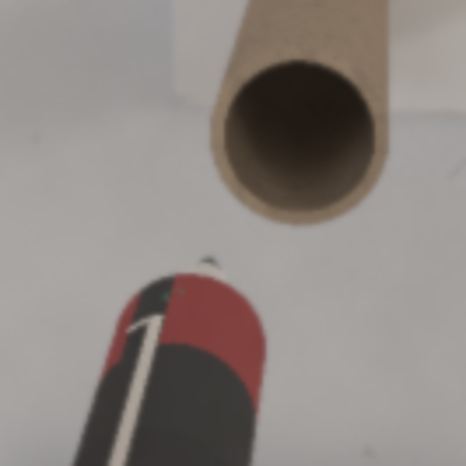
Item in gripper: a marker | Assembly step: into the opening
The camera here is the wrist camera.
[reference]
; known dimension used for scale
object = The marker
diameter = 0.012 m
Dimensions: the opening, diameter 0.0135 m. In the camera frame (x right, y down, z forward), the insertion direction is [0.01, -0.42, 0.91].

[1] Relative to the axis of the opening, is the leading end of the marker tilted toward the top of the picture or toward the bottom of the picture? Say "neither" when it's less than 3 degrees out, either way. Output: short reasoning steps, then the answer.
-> Leading end at (209, 263)
30 mm back along its center line: (182, 383)
If it were straight, that would be at (182, 370)
The difference has a component of 13.1 px toward the bottom of the picture
At about 12.7 px/mm, that's 13.1 / 12.7 = 1.0 mm
Its tail end leans asin(1.0 / 30) = 2° that way, so its leading end points toward the top of the picture
=> neither

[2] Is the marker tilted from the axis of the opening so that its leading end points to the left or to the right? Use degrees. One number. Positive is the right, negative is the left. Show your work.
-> Leading end at (209, 263)
30 mm back along its center line: (182, 383)
If it were straight, that would be at (182, 370)
The difference has a component of 0.3 px to the left
At about 13.23 px/mm, that's 0.3 / 13.23 = 0.0 mm
Its tail end leans asin(0.0 / 30) = 0° that way
=> 0

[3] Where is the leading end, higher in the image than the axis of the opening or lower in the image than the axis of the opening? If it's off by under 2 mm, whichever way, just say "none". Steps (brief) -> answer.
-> Leading end at (209, 263), opening at (299, 137)
Gap along the axis ≈ 7.8 mm
Pushed straight in, it lands at (215, 240)
Its miss has a component of 103.6 px toward the bottom of the picture
Scale that way ≈ 11.13 px/mm
Offset = 103.6 / 11.13 = 9.3 mm
=> lower
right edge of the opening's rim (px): (375, 137)
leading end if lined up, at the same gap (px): (296, 157)
